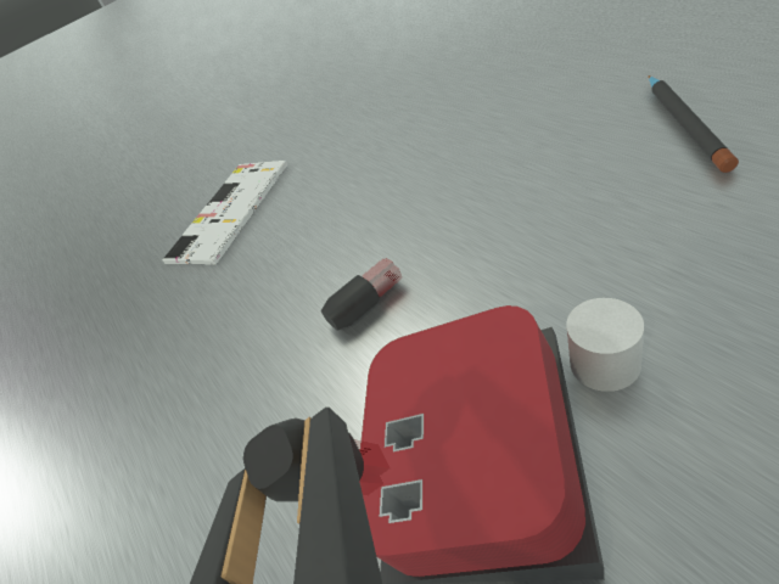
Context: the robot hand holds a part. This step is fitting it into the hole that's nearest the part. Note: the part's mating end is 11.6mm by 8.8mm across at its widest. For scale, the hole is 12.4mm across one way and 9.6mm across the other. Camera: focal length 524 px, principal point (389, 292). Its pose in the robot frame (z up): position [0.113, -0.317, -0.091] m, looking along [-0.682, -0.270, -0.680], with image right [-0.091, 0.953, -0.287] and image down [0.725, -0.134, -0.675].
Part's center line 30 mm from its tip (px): (294, 459)
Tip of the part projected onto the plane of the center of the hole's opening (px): (414, 508)
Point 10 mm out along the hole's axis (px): (383, 484)
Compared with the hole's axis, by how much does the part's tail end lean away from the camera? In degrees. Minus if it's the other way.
-15
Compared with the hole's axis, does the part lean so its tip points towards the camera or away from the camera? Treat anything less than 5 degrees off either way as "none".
Away
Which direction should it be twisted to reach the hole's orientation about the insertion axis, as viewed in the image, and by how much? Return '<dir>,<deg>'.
clockwise,23
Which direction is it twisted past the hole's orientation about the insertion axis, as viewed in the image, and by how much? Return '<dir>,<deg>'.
counterclockwise,23
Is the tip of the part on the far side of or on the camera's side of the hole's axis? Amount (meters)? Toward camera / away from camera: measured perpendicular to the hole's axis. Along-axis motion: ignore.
Camera's side, 0.006 m
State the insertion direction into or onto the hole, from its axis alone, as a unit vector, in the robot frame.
[-0.01, 0.22, -0.97]
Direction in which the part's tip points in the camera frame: [0.44, 0.34, 0.83]
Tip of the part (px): (366, 469)
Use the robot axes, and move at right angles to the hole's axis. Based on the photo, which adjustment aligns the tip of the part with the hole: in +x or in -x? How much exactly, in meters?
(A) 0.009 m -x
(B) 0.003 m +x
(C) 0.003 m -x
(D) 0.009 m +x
C
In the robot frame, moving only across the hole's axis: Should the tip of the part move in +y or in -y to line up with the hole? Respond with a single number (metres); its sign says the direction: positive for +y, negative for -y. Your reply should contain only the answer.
-0.005
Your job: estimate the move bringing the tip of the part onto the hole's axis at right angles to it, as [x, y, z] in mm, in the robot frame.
[-3.3, -4.5, -1.0]
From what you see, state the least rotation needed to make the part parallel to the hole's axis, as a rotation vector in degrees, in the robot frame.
[3, -20, -5]
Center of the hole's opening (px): (401, 498)
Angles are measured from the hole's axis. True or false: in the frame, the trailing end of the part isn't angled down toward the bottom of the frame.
False
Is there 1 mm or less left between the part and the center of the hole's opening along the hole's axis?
No
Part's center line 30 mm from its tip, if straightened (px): (293, 410)
